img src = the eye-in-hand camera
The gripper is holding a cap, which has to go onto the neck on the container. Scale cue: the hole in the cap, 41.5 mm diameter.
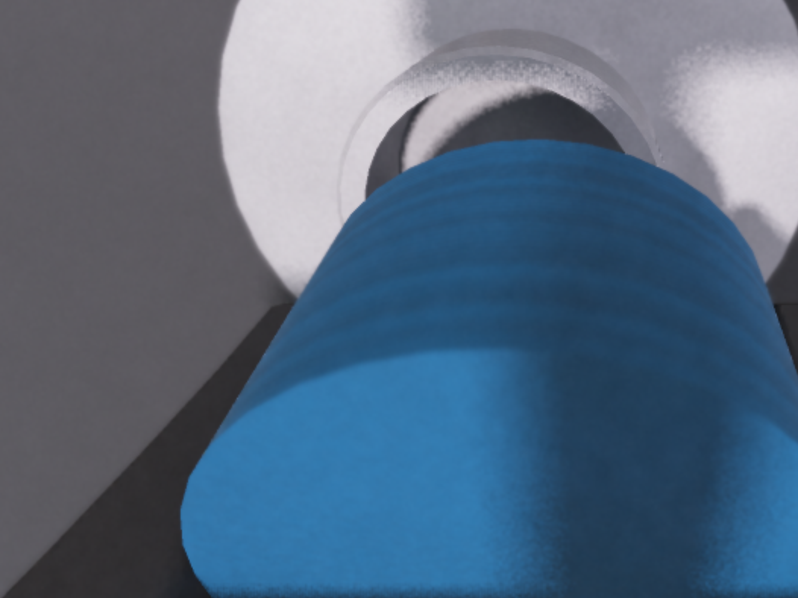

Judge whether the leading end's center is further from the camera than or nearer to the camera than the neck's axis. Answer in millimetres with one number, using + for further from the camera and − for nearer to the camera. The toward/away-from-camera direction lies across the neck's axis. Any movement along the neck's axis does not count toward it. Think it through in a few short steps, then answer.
Leading end at [545, 333], neck at [503, 215]
Gap along the axis ≈ 11.6 mm
Pushed straight on, it lands at [552, 277]
Its miss has a component of 50.5 px further from the camera
Scale that way ≈ 7.39 px/mm
Offset = 50.5 / 7.39 = 6.8 mm
So: 6.8

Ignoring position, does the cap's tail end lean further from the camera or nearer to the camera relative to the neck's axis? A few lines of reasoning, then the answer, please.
Leading end at [545, 333]
20 mm back along its center line: [527, 522]
If it were straight, that would be at [526, 492]
The difference has a component of 32.6 px further from the camera
At about 9.8 px/mm, that's 32.6 / 9.8 = 3.3 mm
Its tail end leans asin(3.3 / 20) = 9° that way, so its leading end points nearer to the camera
So: further

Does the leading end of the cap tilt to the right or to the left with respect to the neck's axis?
left
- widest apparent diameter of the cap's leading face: 446 px
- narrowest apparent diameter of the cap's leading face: 329 px
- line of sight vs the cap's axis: 45 deg
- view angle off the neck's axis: 26 deg
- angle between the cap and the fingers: 14 deg
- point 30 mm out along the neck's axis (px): [447, 389]
